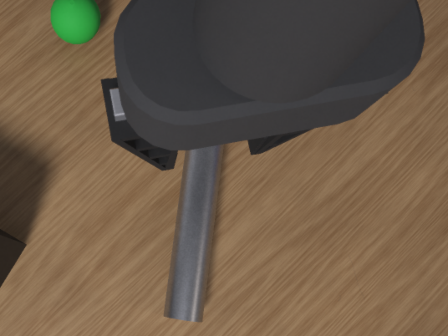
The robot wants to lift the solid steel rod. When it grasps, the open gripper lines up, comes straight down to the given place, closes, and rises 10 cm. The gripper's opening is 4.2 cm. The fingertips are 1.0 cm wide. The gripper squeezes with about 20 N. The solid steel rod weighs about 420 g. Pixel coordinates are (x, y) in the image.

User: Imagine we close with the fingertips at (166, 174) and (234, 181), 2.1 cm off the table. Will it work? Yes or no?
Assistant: No
